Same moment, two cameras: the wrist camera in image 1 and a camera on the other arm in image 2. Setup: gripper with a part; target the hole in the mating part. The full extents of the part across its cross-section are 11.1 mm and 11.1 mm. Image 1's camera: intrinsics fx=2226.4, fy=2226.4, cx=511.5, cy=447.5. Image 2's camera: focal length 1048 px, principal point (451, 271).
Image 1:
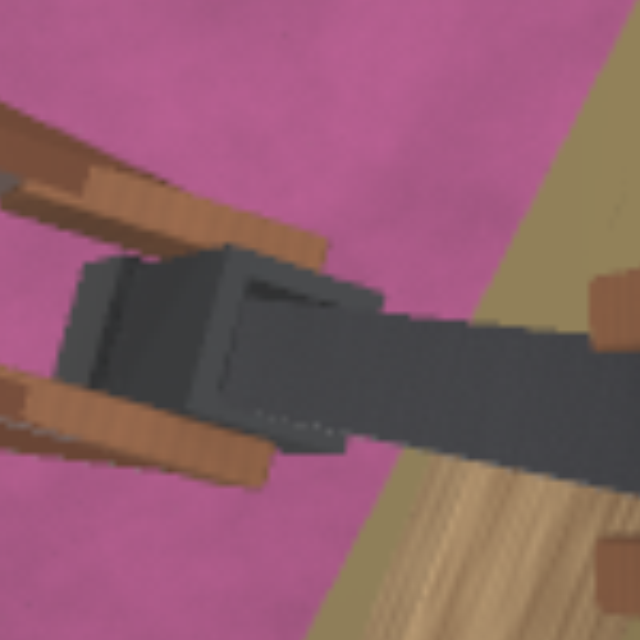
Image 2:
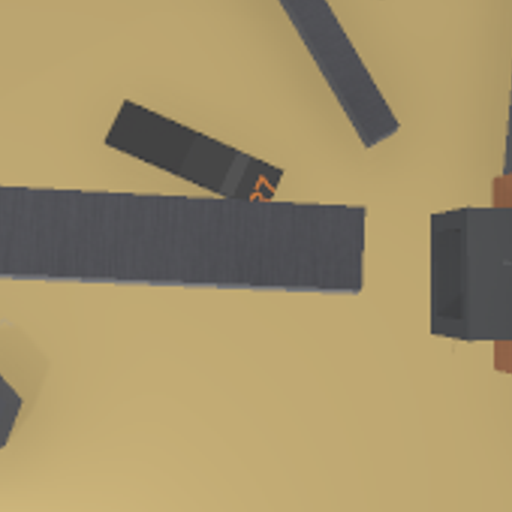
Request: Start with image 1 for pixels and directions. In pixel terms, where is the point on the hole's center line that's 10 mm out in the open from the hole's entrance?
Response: (318, 347)
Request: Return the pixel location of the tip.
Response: (281, 363)
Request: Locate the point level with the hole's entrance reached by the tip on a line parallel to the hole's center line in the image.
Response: (240, 366)
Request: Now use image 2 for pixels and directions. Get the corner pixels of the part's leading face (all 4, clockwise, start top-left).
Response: (365, 206), (362, 290), (356, 294), (359, 216)
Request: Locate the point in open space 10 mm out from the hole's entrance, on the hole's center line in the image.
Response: (381, 274)
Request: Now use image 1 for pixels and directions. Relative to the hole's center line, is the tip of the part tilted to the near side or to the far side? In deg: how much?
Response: near side, 7°
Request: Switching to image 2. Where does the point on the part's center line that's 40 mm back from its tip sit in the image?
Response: (56, 236)
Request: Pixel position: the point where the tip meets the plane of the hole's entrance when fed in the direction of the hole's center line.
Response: (457, 251)
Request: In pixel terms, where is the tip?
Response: (360, 252)
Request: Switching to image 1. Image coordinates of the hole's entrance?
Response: (288, 350)
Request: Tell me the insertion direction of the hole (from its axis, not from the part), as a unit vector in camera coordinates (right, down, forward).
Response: [-0.41, -0.01, 0.91]
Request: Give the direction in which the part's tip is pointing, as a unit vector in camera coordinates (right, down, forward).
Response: [-0.51, -0.10, 0.85]
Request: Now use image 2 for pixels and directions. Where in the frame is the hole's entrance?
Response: (448, 274)
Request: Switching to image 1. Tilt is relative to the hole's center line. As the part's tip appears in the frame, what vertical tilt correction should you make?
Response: Tip tilted down
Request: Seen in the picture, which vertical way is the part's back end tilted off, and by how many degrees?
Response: Down, 6°
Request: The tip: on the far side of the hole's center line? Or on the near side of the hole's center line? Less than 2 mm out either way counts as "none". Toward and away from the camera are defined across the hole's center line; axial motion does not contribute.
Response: near side
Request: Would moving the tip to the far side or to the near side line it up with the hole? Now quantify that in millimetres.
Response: far side, 5.4 mm
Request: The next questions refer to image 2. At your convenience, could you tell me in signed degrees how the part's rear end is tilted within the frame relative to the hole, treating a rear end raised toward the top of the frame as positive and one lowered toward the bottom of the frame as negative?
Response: +3°
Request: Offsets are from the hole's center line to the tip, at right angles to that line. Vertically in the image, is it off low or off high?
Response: High
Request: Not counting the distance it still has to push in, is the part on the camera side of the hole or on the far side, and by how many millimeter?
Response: On the camera side, 4.6 mm.
